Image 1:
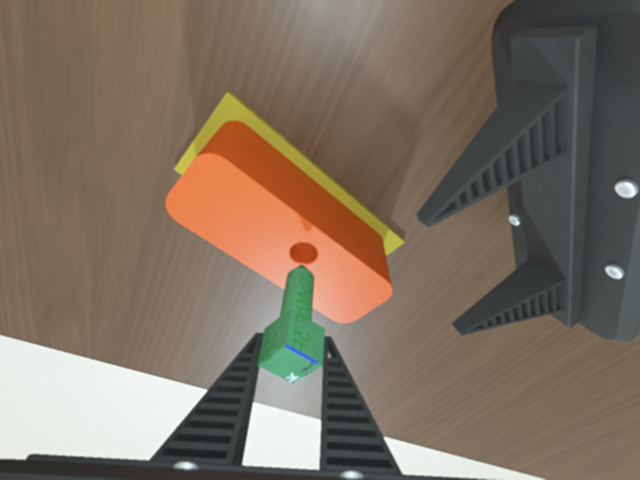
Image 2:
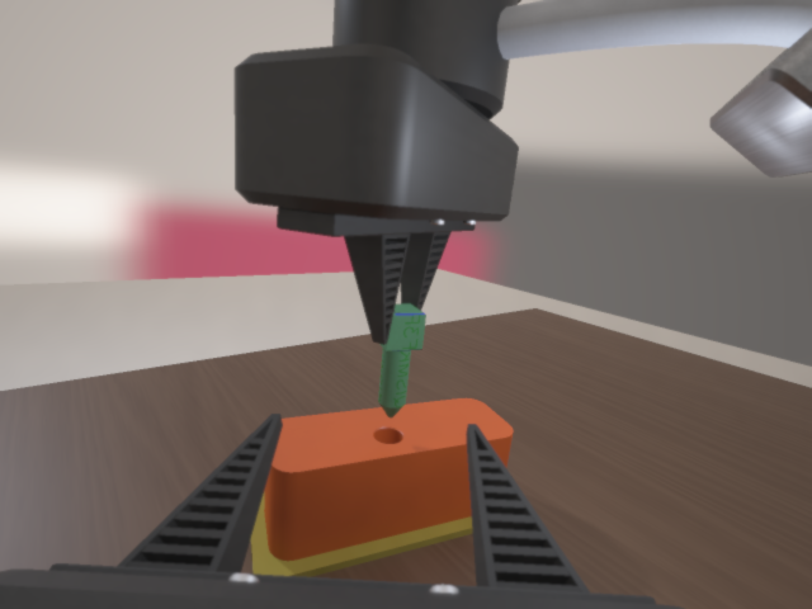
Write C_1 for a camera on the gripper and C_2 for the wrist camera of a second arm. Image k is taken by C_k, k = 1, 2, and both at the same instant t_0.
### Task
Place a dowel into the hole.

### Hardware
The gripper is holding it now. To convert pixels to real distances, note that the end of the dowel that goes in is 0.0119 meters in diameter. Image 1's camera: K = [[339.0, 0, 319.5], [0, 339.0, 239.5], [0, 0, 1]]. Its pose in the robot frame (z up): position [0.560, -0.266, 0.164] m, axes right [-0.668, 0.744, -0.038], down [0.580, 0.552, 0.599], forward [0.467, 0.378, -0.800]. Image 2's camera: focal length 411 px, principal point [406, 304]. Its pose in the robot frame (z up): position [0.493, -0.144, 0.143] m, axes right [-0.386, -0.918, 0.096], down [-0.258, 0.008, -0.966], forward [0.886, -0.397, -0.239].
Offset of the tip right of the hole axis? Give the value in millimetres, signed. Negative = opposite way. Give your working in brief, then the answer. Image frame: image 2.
Tip at [390, 416], hole at [388, 435]
Gap along the axis ≈ 9.3 mm
Pushed straight in, it lands at [388, 435]
Its miss has a component of 0.3 px right
Scale that way ≈ 2.27 px/mm
Offset = 0.3 / 2.27 = 0.1 mm
=> 0.1

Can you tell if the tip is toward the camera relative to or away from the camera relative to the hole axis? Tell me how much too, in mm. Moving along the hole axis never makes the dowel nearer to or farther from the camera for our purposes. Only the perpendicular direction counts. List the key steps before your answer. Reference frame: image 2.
Image 2: tip at [390, 416], hole at [388, 435]
Image 1: tip at [302, 266], hole at [303, 253]
Let g be the gap along the axis, d the offset away from image 2's camera, and s the offset to the right in image 2
s ≈ 0.1 mm
In image 2 it looks 7.9 mm out along the axis: 0.85 g + 0.52 d = 7.9
In image 1 it looks 0.0 mm across the axis (right is positive): -0.85 d - 0.52 s = 0.0
Solving: g = 9.3 mm, d = -0.1 mm
=> Toward, 0.1 mm

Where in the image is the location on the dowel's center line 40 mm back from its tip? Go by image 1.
[292, 343]

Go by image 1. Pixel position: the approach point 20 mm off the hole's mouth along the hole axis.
[299, 284]

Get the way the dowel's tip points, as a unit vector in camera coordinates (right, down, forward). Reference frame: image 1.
[0.04, -0.60, 0.80]

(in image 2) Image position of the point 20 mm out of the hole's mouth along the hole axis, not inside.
[392, 393]

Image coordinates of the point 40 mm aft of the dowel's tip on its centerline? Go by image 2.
[398, 328]

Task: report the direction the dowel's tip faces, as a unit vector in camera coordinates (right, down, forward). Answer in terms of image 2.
[-0.10, 0.97, 0.24]

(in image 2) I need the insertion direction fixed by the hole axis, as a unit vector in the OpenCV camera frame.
[-0.10, 0.97, 0.24]

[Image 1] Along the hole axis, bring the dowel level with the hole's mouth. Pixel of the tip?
[303, 253]
